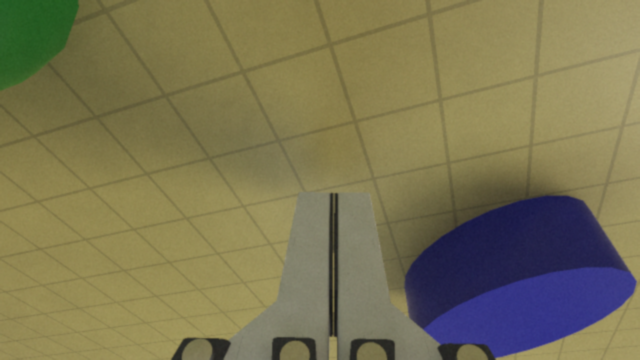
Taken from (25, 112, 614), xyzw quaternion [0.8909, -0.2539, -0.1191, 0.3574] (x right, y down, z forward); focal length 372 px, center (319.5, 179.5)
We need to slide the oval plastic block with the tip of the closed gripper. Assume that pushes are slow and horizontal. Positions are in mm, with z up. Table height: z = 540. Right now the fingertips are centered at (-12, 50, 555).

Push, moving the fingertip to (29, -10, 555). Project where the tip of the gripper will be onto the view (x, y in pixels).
(555, 286)

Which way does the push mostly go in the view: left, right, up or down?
right

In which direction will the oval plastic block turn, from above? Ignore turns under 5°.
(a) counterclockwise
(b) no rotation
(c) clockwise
c
